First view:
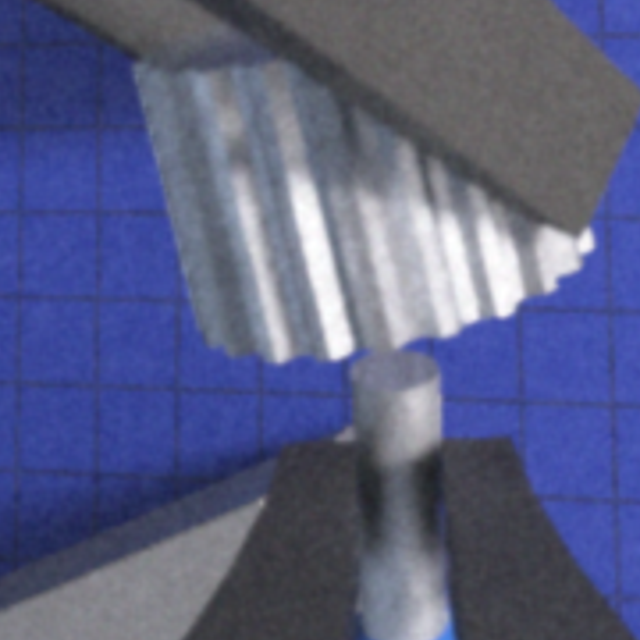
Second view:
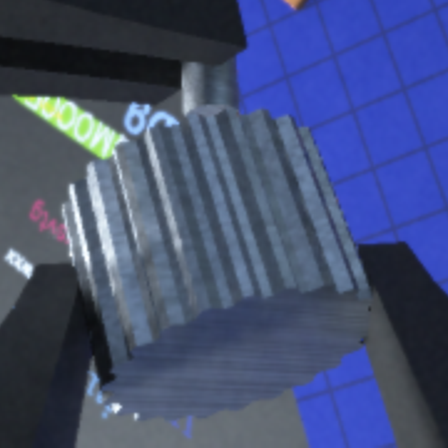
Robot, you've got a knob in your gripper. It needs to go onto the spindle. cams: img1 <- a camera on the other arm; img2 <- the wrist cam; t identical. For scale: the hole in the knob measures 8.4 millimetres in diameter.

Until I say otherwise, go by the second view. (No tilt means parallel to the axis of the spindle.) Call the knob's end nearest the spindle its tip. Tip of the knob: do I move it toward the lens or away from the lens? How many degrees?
Toward the lens, 4°
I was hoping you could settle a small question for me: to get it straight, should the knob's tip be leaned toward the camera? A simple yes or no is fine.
Yes
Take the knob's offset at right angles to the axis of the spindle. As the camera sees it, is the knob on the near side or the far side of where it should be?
the near side
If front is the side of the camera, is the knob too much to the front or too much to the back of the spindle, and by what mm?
Too much to the front, 2.7 mm.
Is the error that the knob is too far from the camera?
No
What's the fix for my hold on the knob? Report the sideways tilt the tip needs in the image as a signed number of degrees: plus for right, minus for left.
12°
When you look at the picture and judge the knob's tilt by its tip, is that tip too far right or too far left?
The tip is too far left.
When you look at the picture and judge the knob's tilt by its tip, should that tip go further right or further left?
The tip should go further right.
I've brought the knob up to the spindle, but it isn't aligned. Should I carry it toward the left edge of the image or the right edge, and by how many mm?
The right edge, 3.4 mm
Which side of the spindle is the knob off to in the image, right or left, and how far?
Left, 3.4 mm
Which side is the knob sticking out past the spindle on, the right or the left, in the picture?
left
